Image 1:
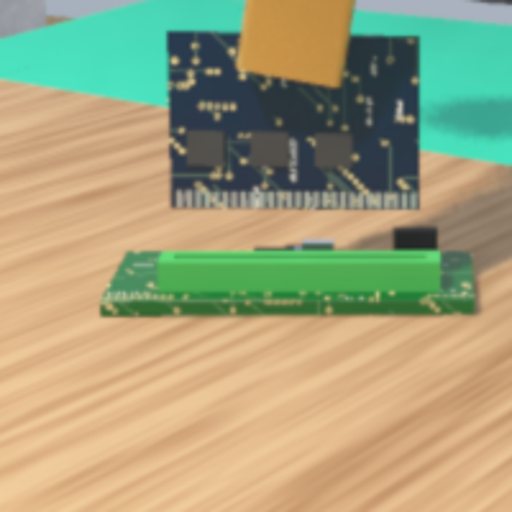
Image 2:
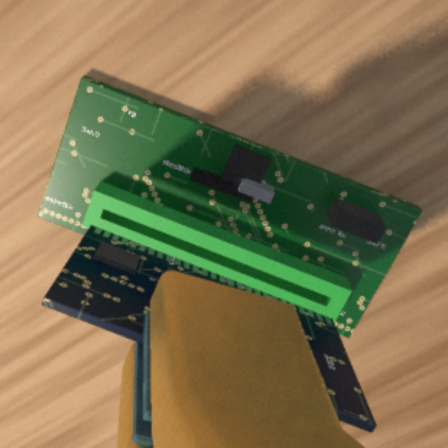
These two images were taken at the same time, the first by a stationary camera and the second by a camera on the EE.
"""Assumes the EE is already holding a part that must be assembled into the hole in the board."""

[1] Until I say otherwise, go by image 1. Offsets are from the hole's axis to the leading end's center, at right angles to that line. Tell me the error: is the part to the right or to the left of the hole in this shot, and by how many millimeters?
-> To the left, 0.9 millimeters
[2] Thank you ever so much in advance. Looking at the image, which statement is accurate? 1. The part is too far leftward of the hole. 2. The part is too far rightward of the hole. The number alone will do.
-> 1
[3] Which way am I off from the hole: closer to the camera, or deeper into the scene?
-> Deeper into the scene.
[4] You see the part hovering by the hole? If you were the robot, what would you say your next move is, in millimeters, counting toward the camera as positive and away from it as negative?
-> +0.9 mm
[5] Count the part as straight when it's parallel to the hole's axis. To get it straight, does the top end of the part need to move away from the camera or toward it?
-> Toward
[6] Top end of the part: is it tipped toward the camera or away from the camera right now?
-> away
